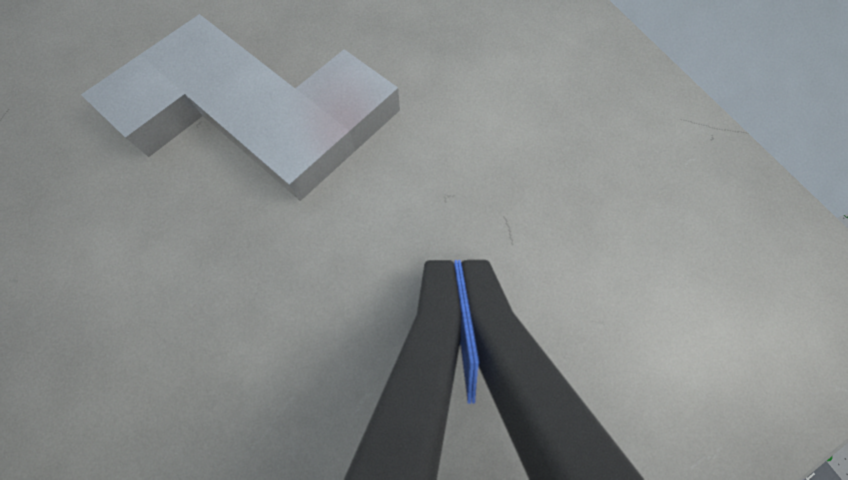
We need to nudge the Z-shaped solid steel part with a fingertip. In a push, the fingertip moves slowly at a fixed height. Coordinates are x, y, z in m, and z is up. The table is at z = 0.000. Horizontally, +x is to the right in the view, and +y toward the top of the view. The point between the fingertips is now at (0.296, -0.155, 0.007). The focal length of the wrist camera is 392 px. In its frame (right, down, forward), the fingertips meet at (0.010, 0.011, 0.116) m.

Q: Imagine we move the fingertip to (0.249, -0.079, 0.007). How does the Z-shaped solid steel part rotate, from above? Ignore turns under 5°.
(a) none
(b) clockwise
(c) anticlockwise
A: c

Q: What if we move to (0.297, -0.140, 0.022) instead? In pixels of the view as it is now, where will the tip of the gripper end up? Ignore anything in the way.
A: (461, 207)

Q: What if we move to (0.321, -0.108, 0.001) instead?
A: (520, 151)

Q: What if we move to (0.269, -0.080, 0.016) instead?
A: (371, 56)
